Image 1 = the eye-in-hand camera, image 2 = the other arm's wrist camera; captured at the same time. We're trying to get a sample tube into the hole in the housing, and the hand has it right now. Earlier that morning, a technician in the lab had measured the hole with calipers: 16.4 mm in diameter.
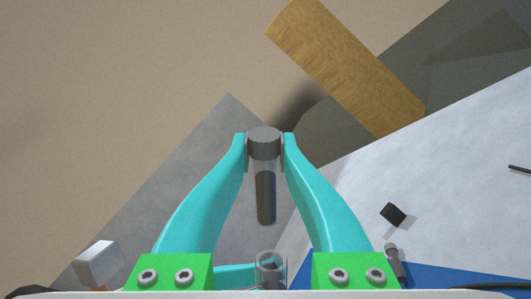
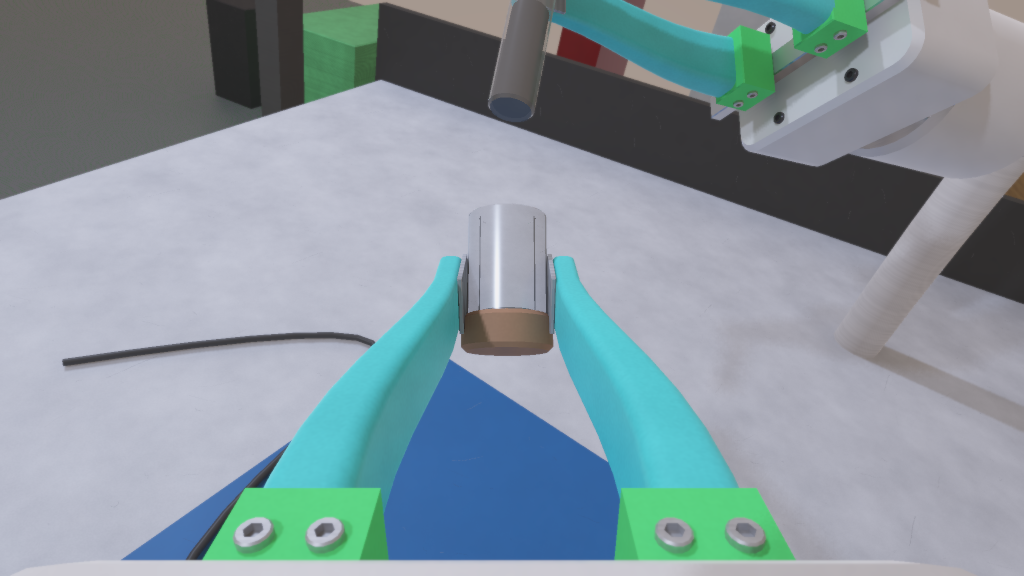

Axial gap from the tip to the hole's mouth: 3.3 cm
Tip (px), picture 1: (266, 220)
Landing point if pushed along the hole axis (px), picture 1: (267, 260)
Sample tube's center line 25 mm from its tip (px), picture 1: (265, 191)
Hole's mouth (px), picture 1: (271, 260)
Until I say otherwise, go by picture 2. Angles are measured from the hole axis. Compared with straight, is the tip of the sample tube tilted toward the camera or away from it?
The tip is tilted 3° toward the camera.
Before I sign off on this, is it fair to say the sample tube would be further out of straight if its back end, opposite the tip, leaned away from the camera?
Yes
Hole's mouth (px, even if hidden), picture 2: (507, 216)
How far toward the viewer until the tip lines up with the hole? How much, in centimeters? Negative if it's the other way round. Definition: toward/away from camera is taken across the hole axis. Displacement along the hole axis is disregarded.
-0.3
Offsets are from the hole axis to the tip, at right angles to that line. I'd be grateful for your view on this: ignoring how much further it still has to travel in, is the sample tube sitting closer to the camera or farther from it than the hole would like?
closer
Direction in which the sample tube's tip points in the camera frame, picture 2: [-0.18, 0.95, -0.26]
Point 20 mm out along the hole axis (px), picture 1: (271, 237)
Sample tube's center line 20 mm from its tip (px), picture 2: (521, 55)
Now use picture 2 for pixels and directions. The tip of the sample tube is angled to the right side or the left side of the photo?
It is angled to the left side.
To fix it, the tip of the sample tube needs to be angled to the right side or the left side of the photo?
It needs to be angled to the right side.
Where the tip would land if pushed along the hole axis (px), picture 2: (510, 213)
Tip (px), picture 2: (510, 110)
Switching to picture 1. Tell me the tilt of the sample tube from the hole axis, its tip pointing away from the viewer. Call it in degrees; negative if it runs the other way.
+11
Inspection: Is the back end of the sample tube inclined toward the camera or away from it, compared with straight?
The back end is inclined 11° toward the camera.
